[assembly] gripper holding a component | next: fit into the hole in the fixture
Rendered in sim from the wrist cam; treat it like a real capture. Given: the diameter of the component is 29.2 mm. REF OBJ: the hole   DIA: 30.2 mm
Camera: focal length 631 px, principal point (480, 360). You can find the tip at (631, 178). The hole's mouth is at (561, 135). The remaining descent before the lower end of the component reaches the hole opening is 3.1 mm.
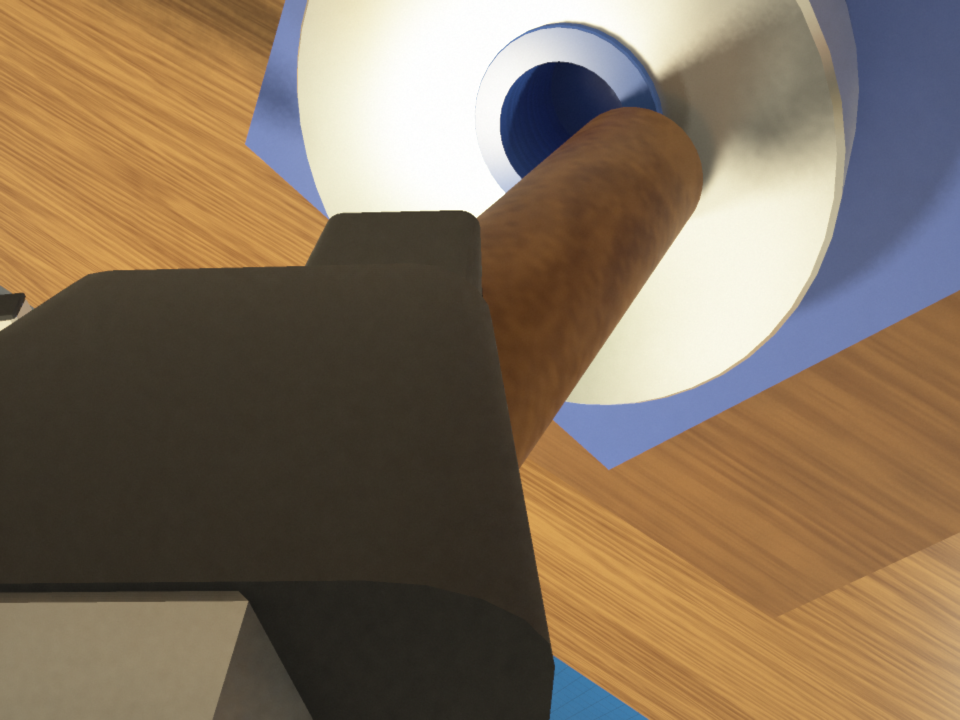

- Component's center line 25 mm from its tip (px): (583, 231)
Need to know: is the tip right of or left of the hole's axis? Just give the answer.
Right
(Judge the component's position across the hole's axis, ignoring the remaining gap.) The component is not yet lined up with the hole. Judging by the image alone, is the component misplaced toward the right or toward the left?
Toward the right
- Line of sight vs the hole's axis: 30°
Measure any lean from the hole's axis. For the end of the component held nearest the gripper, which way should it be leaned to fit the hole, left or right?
right
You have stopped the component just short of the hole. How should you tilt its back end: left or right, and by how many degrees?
Right, 3°
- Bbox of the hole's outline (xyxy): [499, 61, 629, 200]
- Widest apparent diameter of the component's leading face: 139 px
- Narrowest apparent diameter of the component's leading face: 129 px
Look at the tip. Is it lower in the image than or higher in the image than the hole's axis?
Lower
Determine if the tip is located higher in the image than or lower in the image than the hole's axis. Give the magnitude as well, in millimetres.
4.7 mm lower
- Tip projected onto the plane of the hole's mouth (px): (636, 172)
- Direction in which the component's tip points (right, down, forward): [0.51, -0.58, 0.64]
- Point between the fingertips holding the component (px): (422, 386)
